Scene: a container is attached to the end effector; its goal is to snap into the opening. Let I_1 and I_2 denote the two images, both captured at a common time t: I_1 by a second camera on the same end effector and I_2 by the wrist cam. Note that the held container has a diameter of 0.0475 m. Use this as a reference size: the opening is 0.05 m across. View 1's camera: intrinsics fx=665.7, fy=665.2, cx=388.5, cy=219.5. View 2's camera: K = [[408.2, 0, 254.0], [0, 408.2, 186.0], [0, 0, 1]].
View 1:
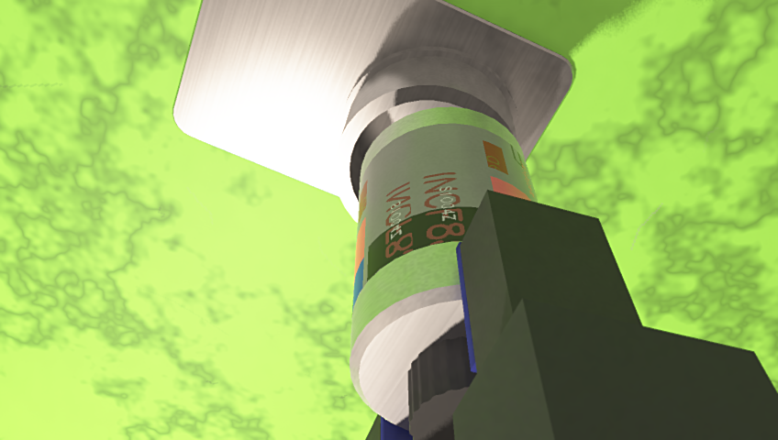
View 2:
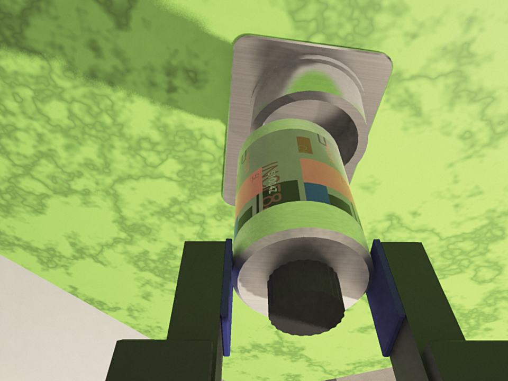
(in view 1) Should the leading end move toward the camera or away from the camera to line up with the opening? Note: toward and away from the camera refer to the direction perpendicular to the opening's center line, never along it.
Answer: away
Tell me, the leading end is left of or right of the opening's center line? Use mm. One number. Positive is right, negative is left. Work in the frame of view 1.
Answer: +5
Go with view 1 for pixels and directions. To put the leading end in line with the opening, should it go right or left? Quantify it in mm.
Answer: left, 5 mm
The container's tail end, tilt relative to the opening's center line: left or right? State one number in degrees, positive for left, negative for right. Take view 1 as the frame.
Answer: -4.4
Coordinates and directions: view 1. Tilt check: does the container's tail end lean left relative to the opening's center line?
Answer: no
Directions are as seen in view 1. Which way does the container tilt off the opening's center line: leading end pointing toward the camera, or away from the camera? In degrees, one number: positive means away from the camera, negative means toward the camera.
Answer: -6.2
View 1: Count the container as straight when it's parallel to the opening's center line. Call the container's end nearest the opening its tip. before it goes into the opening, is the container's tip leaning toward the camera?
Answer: yes
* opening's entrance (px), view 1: (426, 174)
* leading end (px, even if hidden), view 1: (442, 177)
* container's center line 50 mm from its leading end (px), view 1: (456, 299)
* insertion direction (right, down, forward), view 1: [0.08, -0.52, 0.85]
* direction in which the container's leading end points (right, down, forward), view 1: [0.00, -0.61, 0.79]
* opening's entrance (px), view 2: (307, 142)
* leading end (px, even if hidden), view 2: (288, 161)
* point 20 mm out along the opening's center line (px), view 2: (308, 168)
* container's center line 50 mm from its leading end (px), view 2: (297, 236)
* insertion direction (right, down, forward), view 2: [0.08, -0.69, 0.72]
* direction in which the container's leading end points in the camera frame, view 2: [0.00, -0.61, 0.79]
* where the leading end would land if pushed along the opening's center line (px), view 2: (288, 138)
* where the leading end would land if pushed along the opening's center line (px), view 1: (443, 150)
